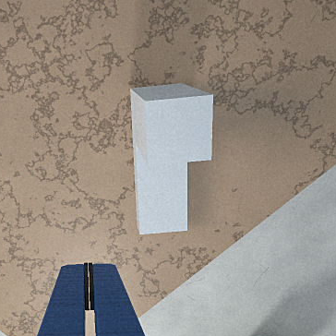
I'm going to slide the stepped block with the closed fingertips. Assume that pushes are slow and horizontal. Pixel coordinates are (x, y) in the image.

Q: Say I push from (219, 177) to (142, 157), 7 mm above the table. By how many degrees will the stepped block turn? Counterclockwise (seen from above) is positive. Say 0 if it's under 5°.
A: -41
